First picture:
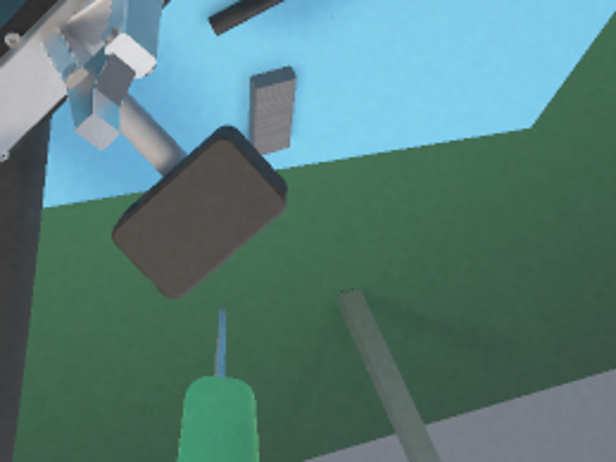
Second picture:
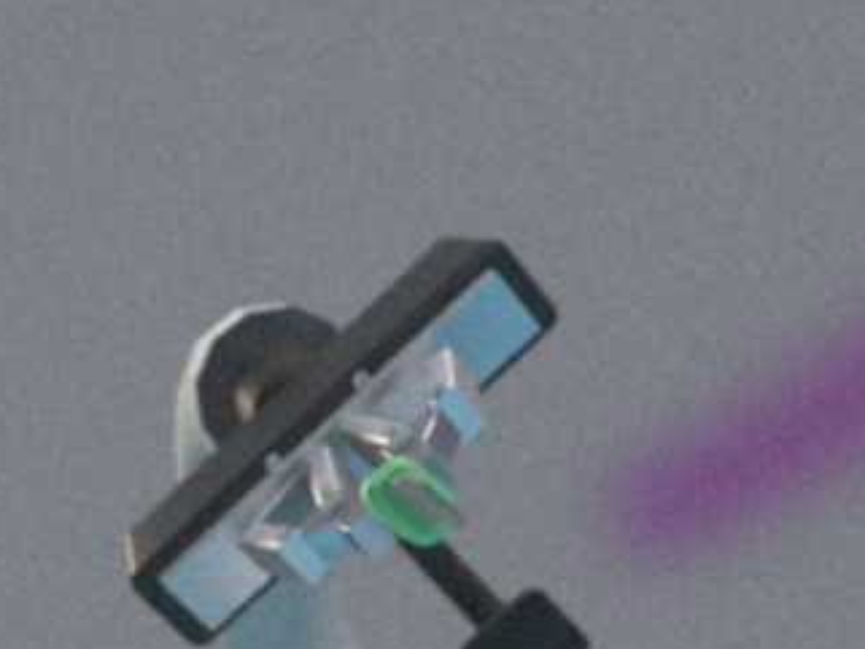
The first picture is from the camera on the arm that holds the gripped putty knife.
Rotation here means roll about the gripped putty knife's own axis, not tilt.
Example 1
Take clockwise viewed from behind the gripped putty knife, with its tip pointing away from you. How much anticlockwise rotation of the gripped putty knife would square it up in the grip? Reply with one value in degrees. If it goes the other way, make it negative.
4.3
